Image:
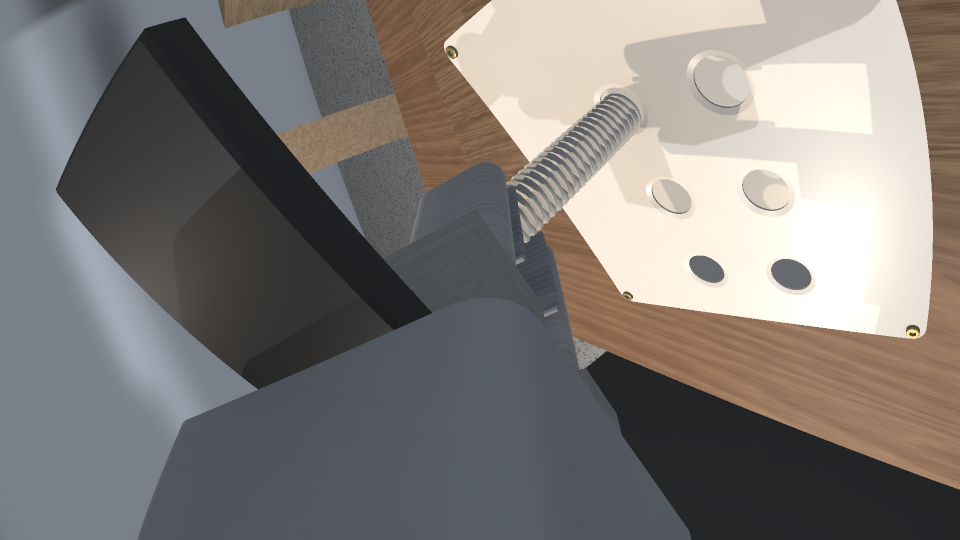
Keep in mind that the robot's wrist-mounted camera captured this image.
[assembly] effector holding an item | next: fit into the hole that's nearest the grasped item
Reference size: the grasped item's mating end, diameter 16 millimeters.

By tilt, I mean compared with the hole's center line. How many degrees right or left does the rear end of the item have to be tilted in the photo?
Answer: 4° right.
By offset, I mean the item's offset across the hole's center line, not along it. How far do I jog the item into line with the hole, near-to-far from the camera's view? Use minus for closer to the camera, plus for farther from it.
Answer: +1.4 mm
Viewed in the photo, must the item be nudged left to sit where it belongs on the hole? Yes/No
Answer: Yes
